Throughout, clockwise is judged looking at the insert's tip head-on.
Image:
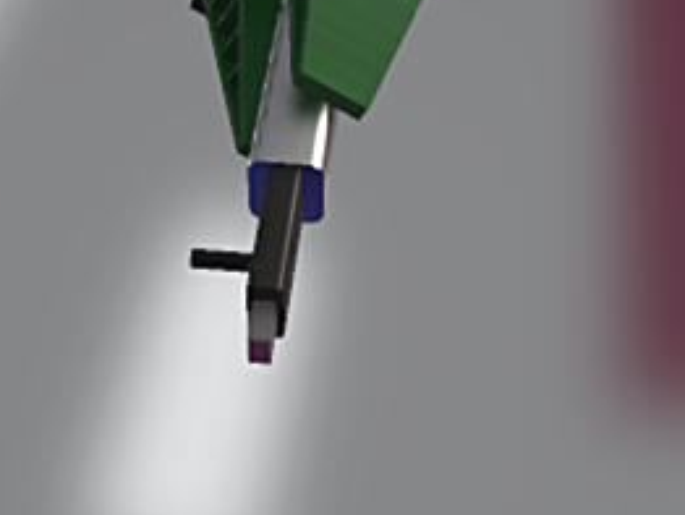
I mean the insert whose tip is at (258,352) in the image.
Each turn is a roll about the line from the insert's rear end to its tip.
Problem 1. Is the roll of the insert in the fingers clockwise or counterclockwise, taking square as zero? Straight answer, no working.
Counterclockwise
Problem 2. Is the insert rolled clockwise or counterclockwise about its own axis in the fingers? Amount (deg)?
Counterclockwise, 31 degrees
